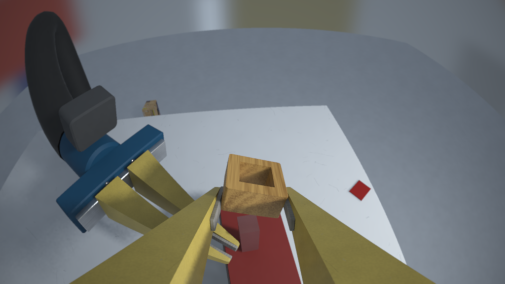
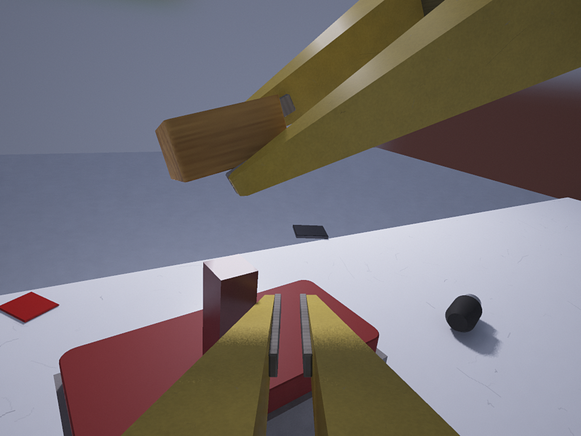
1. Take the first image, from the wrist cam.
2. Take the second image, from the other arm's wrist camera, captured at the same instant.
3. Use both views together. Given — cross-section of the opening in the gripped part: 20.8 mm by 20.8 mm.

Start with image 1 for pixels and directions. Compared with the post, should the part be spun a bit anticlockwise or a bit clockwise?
anticlockwise
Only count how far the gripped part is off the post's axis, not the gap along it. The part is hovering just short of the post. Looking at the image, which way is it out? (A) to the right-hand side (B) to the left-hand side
A
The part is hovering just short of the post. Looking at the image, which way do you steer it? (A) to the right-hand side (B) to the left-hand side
B
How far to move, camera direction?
1.7 mm toward the camera.
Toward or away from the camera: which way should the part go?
Toward the camera
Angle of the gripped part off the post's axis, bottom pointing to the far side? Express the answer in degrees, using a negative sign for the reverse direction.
-15
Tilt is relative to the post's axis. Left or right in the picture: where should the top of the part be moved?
Left
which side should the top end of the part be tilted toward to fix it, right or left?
left
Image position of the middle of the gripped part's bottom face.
(249, 195)
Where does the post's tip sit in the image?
(248, 223)
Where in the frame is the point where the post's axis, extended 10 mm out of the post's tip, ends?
(247, 217)
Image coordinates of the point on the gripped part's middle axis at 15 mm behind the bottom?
(255, 177)
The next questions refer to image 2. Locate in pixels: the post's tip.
(230, 266)
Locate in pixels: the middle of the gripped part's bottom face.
(227, 166)
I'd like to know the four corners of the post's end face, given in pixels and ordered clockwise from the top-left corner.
(203, 261), (238, 253), (258, 270), (221, 280)
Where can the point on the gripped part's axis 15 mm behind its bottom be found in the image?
(214, 122)
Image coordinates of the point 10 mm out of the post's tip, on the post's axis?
(231, 242)
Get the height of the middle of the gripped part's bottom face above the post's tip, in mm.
38.1 mm
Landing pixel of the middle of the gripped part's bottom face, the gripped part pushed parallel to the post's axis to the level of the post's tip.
(224, 264)
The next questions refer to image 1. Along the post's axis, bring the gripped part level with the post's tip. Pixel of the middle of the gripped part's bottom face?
(250, 221)
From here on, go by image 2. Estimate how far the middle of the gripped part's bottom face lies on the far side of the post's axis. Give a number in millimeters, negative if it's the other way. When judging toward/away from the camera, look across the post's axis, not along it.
1.0
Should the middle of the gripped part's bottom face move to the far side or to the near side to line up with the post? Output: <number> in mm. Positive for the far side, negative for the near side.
-1.0
